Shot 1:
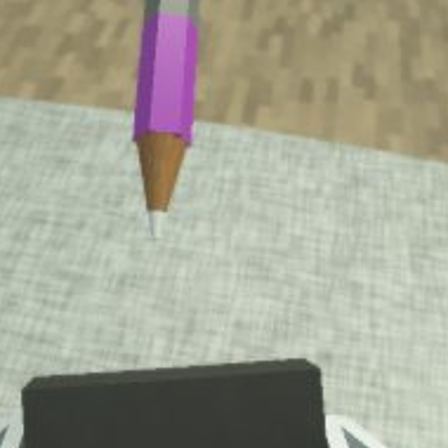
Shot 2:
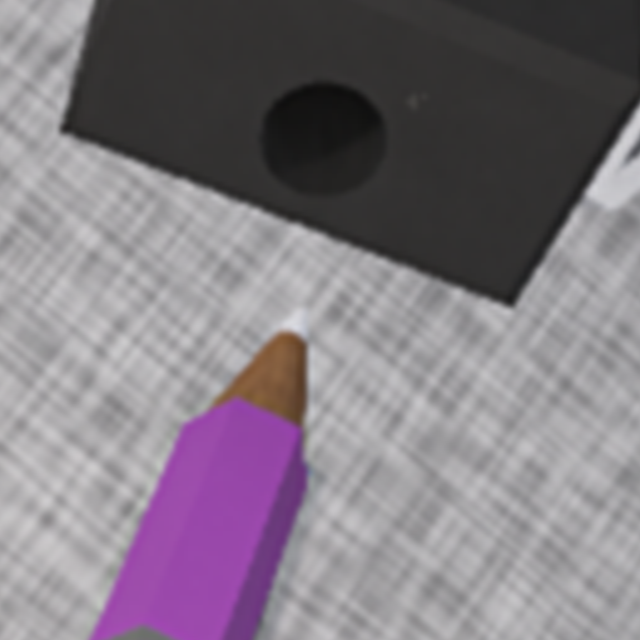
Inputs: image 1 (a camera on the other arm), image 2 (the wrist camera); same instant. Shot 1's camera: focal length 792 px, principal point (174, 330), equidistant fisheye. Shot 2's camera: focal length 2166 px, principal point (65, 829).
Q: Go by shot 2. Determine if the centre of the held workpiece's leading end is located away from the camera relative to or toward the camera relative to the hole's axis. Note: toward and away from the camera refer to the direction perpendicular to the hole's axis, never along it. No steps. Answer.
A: away
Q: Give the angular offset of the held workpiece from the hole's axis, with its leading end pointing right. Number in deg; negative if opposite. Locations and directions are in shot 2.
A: 9
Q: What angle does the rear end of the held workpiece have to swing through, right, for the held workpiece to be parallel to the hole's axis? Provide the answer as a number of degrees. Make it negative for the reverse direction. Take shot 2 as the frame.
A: 9
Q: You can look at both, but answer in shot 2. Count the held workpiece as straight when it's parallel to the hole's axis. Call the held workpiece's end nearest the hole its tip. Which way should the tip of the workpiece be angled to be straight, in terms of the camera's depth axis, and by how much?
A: Away from the camera, 2°
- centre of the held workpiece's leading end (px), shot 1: (155, 238)
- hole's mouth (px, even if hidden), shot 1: (169, 371)
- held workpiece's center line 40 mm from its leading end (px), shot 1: (169, 44)
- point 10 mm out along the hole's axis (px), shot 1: (164, 313)
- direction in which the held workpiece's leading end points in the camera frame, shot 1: [-0.06, 0.98, -0.19]
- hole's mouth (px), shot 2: (322, 140)
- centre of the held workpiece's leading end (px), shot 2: (301, 313)
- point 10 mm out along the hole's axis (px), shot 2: (315, 203)
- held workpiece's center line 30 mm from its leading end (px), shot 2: (207, 550)
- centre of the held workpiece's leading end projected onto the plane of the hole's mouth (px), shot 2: (320, 158)
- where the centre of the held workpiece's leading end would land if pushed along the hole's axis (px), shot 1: (165, 372)
